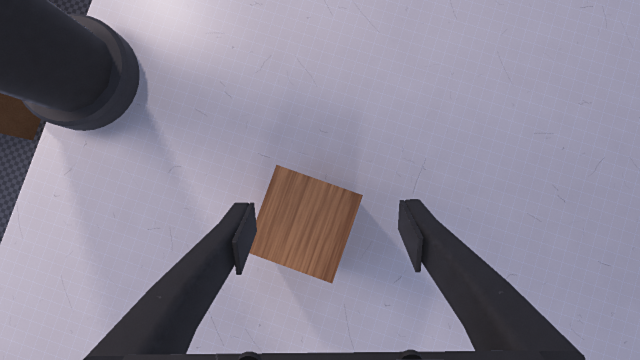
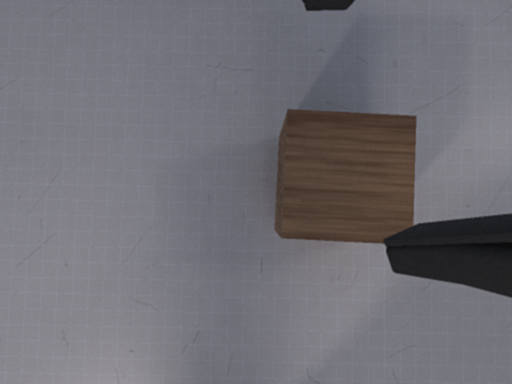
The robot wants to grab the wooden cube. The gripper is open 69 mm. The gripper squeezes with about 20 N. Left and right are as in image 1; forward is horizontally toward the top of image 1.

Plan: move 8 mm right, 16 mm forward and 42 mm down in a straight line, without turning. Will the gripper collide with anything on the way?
No
